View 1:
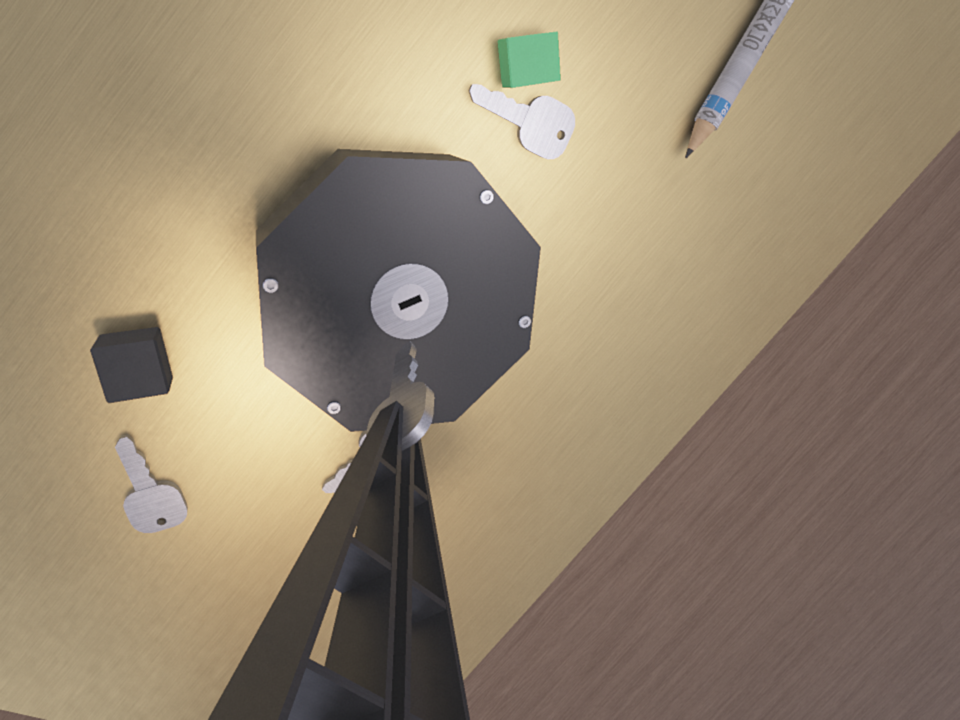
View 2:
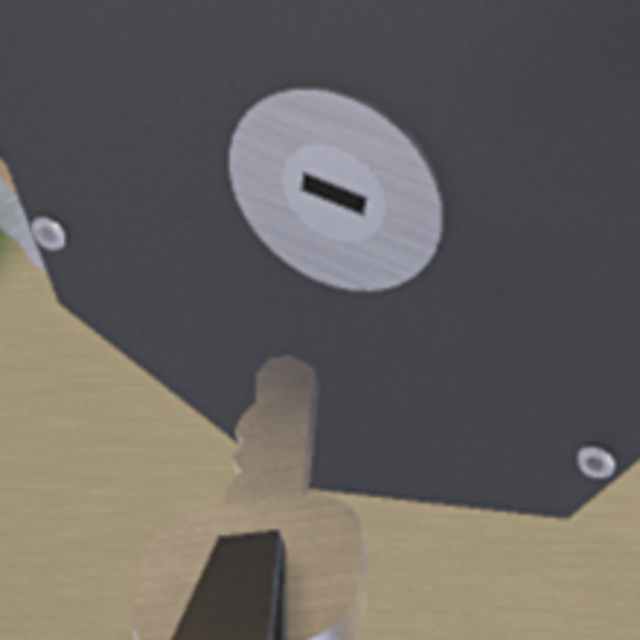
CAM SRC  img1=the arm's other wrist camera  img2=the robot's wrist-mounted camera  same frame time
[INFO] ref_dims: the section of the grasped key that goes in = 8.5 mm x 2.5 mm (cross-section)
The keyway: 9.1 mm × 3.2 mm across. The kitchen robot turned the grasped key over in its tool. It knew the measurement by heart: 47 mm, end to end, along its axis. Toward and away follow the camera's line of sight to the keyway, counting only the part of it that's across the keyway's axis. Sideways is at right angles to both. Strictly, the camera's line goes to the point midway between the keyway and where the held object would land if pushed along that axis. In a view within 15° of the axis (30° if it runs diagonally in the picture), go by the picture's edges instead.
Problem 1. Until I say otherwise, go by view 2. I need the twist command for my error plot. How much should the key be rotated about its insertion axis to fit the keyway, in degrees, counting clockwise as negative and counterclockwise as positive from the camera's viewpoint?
-20°
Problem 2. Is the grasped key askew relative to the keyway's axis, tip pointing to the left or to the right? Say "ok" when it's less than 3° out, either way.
left
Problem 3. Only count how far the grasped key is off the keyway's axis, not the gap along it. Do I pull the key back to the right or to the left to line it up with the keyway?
left
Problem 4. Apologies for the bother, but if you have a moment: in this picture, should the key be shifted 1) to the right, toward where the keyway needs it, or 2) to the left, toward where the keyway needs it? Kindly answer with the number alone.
2
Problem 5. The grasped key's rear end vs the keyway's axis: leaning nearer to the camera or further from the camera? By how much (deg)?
nearer, 15°
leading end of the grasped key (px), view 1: (409, 345)
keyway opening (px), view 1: (410, 302)
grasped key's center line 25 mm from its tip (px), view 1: (402, 394)
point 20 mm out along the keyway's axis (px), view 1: (423, 320)
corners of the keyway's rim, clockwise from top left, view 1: (397, 303), (419, 294), (422, 301), (400, 310)
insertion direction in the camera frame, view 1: [-0.32, -0.38, 0.87]
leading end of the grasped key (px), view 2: (281, 366)
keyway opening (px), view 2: (333, 193)
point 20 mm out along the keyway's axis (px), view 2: (263, 279)
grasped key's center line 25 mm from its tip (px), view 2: (262, 510)
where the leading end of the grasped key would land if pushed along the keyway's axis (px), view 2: (396, 214)
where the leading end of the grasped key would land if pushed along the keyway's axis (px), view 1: (389, 312)
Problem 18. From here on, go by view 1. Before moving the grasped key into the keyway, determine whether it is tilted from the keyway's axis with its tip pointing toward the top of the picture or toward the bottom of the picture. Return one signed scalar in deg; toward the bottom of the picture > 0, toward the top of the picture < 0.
-13
